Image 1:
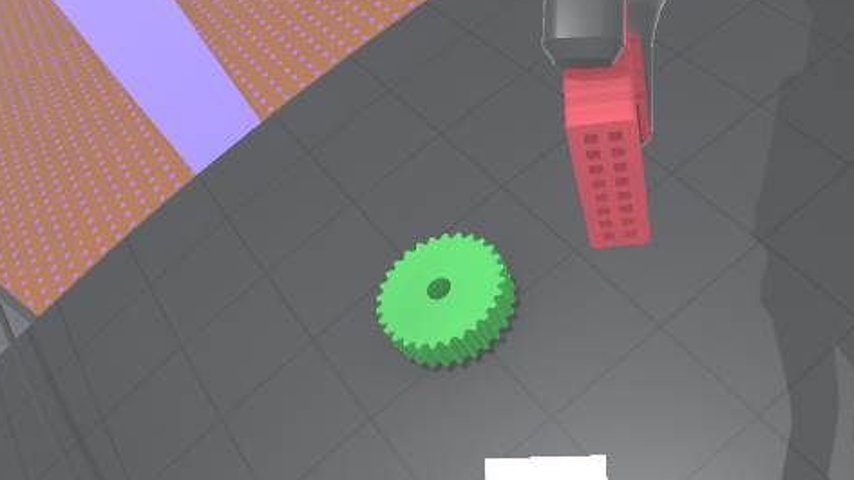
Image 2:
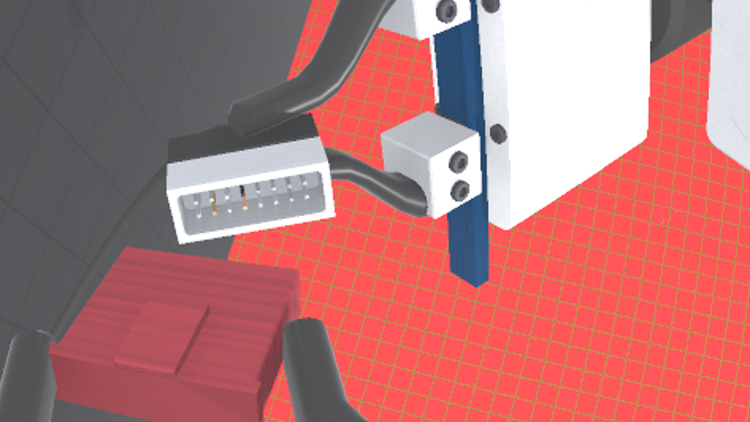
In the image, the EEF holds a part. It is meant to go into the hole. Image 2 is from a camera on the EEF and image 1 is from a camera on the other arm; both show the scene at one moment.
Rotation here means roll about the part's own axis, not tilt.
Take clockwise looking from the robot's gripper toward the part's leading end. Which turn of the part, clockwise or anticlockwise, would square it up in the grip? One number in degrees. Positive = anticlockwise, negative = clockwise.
-4.0

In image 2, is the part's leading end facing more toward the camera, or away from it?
away

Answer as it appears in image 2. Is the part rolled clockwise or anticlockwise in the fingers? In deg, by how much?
4.0 degrees anticlockwise

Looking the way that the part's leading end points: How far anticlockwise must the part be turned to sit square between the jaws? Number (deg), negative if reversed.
-4.0

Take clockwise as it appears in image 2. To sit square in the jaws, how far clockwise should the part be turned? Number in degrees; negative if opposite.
4.0
